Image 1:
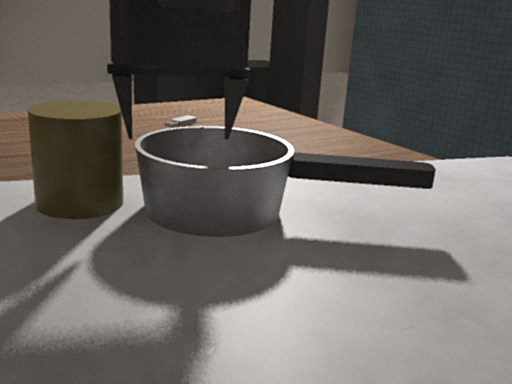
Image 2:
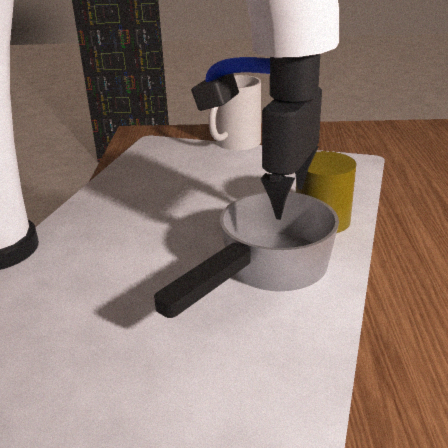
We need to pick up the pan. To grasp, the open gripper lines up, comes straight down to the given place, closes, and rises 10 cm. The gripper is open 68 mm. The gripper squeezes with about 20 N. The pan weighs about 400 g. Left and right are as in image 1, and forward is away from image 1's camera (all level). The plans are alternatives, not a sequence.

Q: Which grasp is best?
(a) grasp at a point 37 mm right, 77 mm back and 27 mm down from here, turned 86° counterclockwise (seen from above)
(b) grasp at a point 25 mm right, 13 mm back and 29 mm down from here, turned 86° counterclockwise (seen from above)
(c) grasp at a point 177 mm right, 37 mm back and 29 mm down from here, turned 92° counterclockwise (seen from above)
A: (a)
